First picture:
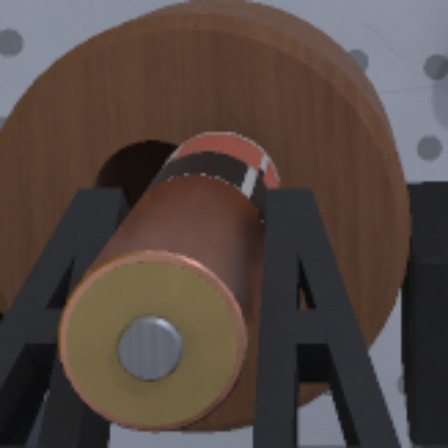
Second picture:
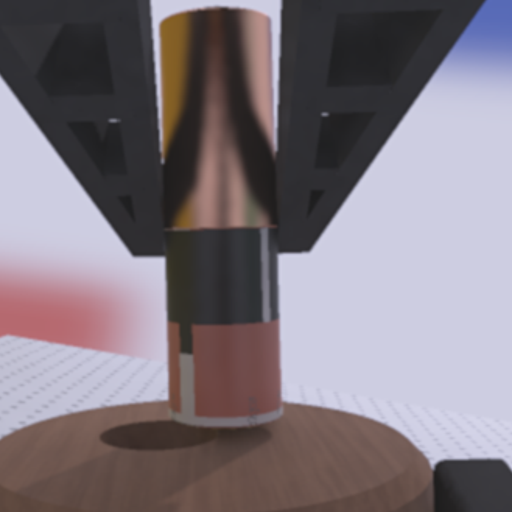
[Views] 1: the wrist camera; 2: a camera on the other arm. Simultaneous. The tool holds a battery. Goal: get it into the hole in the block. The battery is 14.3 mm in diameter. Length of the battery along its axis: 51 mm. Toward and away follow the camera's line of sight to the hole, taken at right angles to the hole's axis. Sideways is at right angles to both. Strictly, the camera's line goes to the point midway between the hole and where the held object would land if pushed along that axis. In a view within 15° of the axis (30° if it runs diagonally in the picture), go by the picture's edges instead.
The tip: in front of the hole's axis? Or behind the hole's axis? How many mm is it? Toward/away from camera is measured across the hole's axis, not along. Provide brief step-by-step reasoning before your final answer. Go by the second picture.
The second picture: tip at (225, 415), hole at (158, 434)
The first picture: tip at (220, 189), hole at (153, 200)
Let g be the gap along the axis, d the offset away from the second picture's camera, and s the offset to the right in the second picture
s ≈ 8.4 mm
In the second picture it looks 1.9 mm out along the axis: 0.97 g + 0.24 d - 0.01 s = 1.9
In the first picture it looks -5.4 mm out along the axis: 0.29 g - 0.77 d - 0.57 s = -5.4
Solving: g = 1.7 mm, d = 1.4 mm
Final answer: 1.4 mm behind
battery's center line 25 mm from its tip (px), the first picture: (193, 249)
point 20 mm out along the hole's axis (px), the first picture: (121, 246)
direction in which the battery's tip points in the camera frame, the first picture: [0.00, -0.13, 0.99]
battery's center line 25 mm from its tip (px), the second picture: (220, 217)
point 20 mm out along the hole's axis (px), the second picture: (154, 273)
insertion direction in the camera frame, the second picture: [0.03, 1.00, -0.02]
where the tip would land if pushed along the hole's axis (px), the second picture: (225, 429)
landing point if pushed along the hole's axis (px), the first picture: (221, 186)
